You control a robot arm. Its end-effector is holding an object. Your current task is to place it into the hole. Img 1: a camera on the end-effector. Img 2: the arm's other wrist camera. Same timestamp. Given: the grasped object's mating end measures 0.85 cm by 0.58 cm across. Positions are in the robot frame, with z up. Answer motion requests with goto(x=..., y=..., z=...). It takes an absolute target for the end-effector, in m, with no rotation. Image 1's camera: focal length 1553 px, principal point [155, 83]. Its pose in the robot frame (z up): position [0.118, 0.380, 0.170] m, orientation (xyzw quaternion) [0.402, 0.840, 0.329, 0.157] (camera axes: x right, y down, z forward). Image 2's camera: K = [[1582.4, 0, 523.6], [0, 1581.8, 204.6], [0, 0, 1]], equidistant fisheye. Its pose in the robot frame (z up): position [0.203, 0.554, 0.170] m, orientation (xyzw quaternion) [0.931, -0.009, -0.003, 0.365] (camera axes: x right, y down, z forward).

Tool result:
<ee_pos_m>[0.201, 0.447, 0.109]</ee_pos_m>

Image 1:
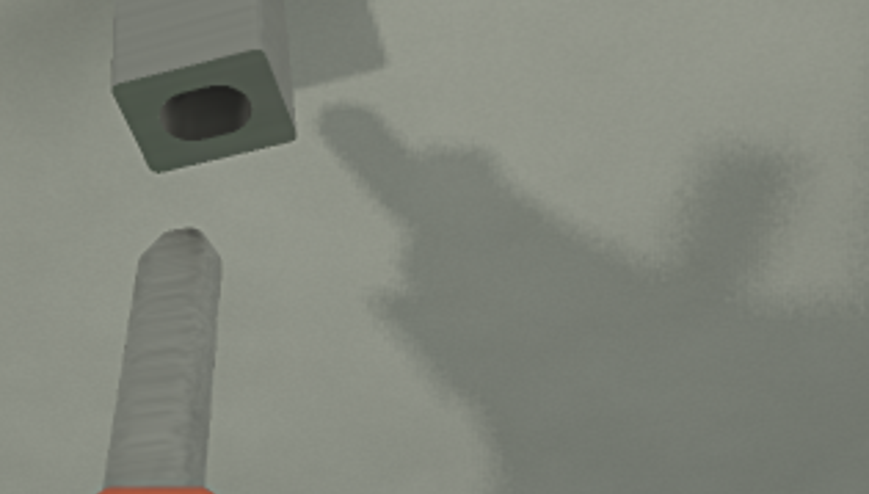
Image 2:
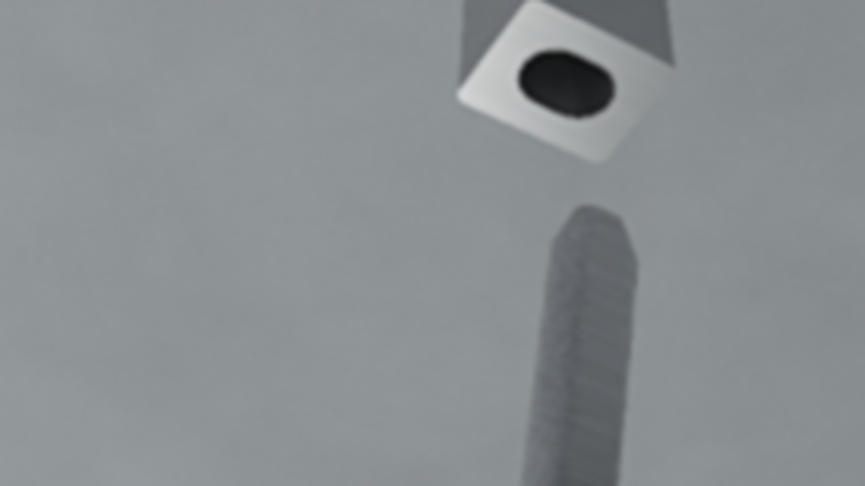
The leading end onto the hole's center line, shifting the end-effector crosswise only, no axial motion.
goto(x=0.199, y=0.449, z=0.109)
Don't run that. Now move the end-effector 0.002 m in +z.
goto(x=0.201, y=0.447, z=0.111)
